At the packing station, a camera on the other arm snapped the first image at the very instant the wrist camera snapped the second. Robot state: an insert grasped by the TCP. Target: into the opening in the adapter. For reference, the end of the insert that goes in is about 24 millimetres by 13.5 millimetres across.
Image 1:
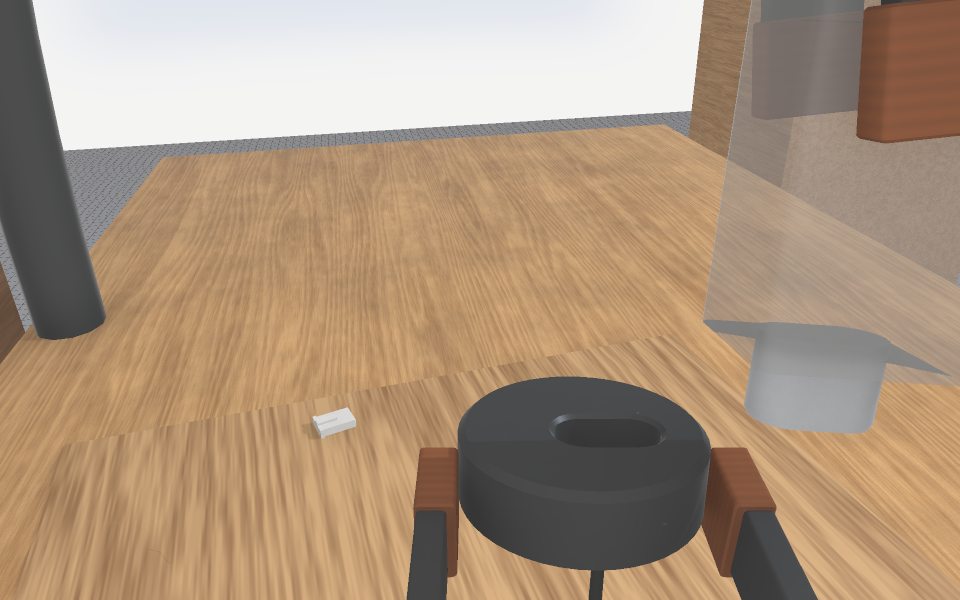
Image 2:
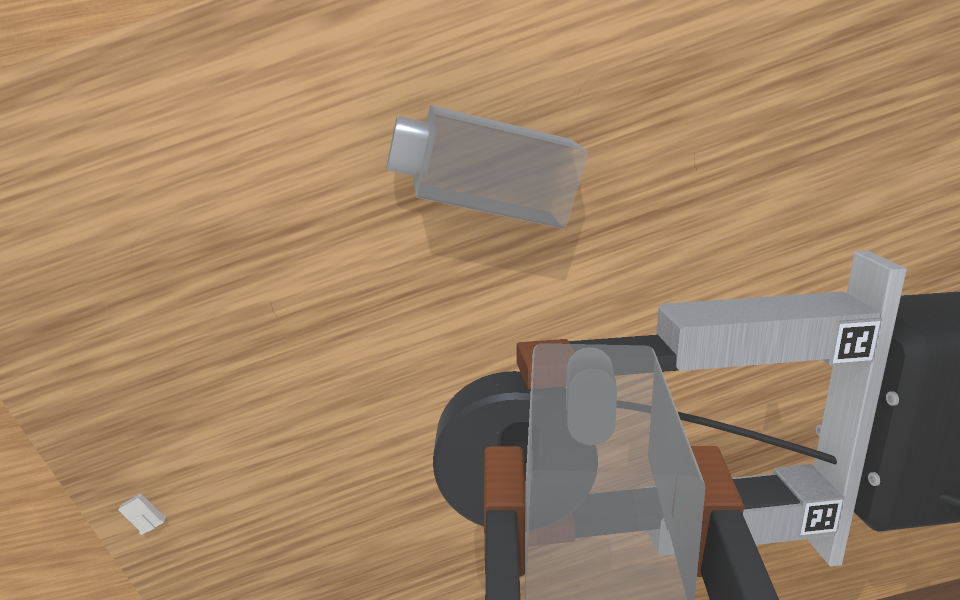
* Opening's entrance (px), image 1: (607, 429)
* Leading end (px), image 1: (806, 418)
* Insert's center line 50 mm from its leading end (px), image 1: (857, 157)
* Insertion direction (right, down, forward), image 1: [0.00, 0.95, 0.32]
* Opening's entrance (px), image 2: (521, 454)
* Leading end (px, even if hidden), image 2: (588, 382)
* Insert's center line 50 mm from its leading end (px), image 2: (599, 468)
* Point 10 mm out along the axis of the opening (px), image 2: (522, 471)
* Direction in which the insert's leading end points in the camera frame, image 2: [0.09, -0.31, 0.95]
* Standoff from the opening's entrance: 13.3 mm
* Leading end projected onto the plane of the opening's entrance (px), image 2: (583, 363)
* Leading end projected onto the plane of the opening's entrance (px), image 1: (796, 477)
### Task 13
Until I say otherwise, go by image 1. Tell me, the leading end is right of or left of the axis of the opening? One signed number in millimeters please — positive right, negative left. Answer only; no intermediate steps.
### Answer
39.2
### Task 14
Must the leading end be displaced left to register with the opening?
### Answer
Yes
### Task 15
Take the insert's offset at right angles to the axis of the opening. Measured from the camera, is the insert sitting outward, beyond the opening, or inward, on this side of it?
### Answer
Inward
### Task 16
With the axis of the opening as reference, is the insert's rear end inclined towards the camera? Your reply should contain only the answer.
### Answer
No
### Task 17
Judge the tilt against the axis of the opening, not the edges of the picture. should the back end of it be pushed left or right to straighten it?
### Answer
left
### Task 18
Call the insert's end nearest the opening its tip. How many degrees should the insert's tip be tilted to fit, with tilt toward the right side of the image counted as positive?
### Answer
2°
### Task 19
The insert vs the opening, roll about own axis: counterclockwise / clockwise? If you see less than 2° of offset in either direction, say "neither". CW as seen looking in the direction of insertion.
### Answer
neither
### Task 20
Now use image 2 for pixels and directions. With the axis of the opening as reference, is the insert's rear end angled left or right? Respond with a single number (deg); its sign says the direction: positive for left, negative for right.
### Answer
4
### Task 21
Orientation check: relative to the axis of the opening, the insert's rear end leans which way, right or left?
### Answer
Left
